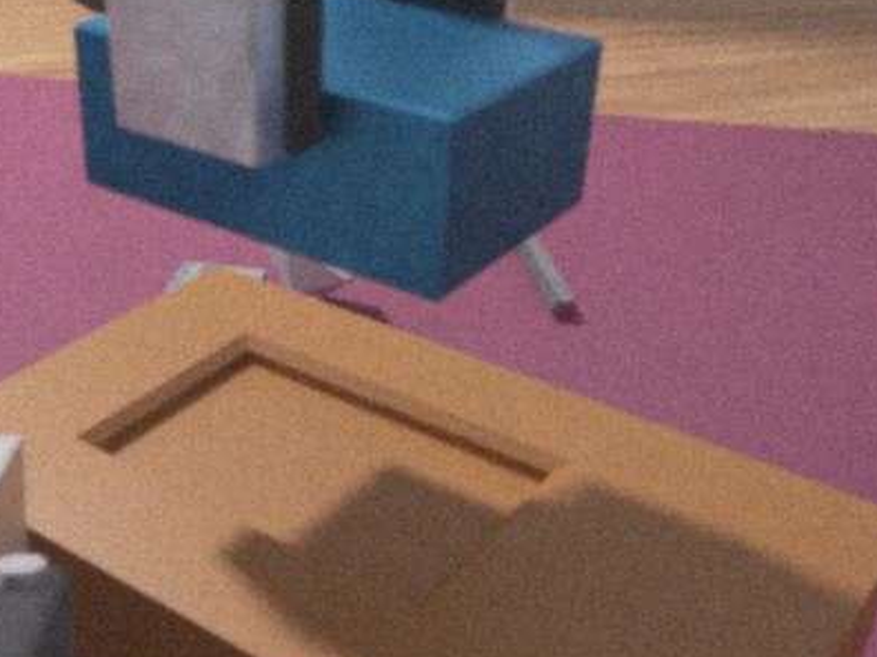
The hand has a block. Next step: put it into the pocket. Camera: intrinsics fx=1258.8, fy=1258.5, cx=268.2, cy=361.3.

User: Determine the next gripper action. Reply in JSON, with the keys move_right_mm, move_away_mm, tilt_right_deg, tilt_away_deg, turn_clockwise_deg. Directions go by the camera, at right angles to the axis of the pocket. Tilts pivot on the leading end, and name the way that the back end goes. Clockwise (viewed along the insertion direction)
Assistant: {"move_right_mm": -0.6, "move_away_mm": 0.5, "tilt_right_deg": 0, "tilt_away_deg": 0, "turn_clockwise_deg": 0}

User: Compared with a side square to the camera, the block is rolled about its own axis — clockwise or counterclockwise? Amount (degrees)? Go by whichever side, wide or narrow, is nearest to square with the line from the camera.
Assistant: 36 deg clockwise
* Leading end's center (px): (328, 195)
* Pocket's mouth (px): (319, 449)
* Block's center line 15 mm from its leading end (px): (331, 88)
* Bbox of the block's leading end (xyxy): [93, 116, 574, 303]
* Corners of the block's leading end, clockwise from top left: (93, 185), (250, 116), (574, 206), (436, 303)
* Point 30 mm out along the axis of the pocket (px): (322, 273)
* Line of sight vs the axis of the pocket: 55 deg
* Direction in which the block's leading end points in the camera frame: [0.00, 0.86, 0.52]
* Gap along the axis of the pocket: 42 mm
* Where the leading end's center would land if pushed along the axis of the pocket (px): (323, 450)
